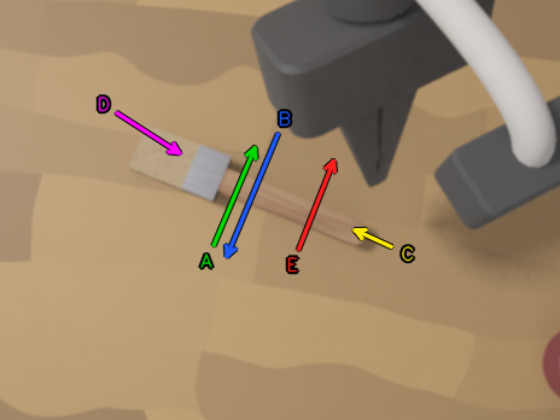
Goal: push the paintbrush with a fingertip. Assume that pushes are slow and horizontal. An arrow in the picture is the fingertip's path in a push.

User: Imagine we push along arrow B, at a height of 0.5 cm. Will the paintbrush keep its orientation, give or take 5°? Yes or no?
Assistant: No
